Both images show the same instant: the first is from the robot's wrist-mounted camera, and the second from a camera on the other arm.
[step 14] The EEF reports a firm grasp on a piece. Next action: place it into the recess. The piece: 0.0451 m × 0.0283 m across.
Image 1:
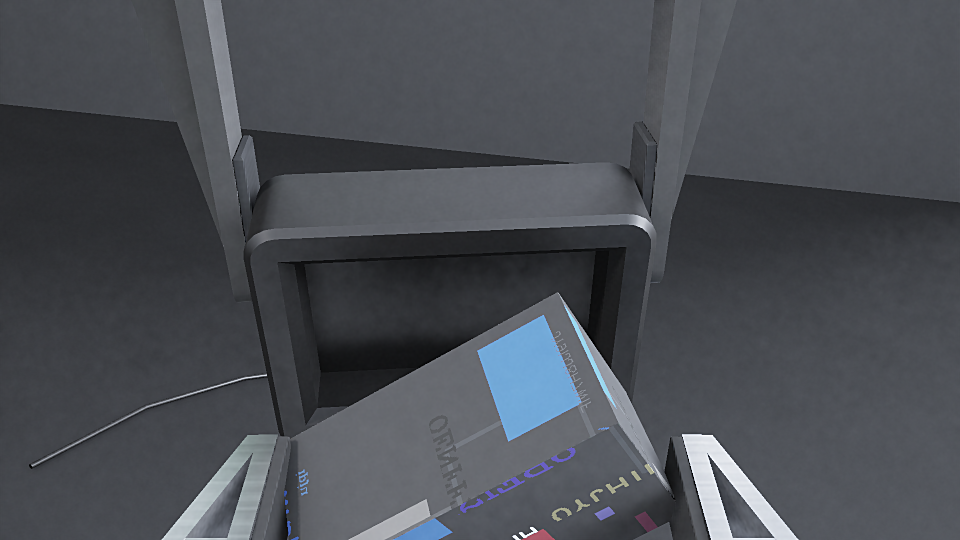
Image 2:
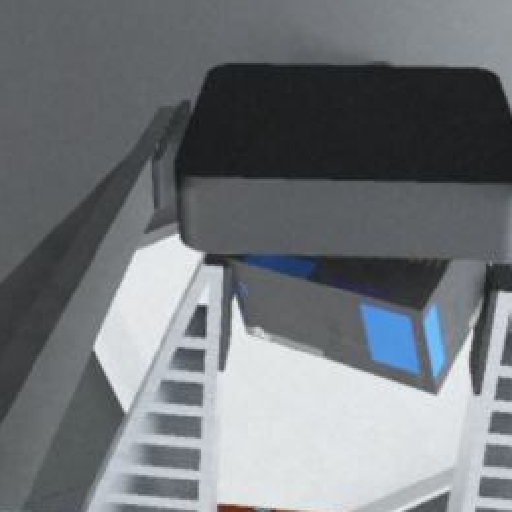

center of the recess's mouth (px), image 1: [455, 341]
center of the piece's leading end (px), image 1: [460, 416]
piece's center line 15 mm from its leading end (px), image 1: [486, 502]
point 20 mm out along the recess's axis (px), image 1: [463, 437]
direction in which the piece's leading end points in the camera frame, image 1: [-0.25, -0.66, 0.70]
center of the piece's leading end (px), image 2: [350, 235]
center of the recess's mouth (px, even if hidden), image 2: [350, 191]
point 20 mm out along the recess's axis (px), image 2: [349, 275]
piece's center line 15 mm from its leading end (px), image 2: [361, 289]
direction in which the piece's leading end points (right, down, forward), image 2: [-0.19, -0.86, -0.47]
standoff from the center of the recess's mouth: 12.8 mm
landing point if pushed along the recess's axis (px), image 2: [350, 181]
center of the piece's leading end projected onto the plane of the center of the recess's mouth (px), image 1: [456, 358]
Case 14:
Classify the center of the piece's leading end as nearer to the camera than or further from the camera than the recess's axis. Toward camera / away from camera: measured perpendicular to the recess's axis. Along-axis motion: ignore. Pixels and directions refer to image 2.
further
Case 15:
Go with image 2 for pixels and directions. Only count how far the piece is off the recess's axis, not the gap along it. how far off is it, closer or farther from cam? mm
farther, 3.5 mm
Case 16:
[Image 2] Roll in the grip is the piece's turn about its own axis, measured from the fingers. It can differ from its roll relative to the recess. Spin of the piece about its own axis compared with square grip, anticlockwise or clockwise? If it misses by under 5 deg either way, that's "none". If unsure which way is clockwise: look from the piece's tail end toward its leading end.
anticlockwise
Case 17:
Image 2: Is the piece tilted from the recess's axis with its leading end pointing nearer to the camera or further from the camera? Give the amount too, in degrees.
6 deg nearer
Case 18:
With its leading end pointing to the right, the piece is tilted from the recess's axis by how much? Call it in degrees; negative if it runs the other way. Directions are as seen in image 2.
-10
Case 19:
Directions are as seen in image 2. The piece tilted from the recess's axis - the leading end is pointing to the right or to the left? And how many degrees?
10 deg left
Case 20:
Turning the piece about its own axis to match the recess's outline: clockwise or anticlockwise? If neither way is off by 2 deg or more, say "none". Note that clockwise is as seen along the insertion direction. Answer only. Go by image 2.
clockwise
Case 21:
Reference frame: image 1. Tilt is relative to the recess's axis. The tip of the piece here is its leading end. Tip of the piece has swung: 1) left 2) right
1
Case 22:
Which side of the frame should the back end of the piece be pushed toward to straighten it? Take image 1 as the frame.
Left
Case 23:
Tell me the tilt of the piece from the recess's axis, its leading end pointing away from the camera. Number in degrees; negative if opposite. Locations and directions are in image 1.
-6
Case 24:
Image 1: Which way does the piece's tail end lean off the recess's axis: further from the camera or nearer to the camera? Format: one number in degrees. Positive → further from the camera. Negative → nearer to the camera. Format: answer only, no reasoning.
+6
